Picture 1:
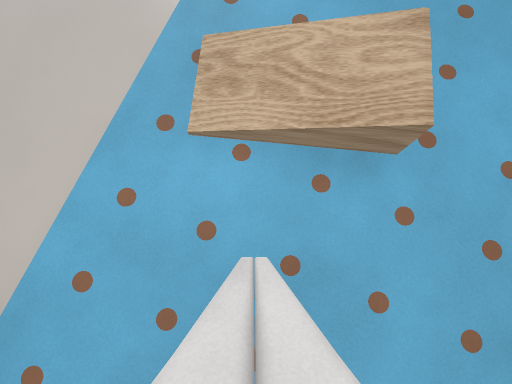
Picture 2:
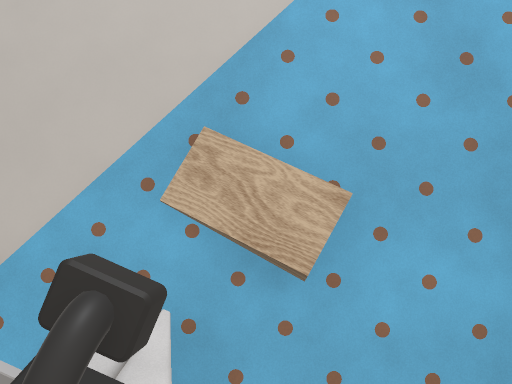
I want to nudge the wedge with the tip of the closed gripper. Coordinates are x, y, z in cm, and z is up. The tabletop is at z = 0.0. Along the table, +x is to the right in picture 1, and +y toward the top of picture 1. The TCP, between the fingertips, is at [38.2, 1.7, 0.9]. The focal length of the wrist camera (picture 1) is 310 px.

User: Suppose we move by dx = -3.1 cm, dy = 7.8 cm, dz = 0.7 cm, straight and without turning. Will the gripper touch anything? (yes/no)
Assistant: no

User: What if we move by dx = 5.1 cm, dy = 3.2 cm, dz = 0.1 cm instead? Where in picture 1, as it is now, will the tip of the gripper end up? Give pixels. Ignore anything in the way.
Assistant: [402, 182]
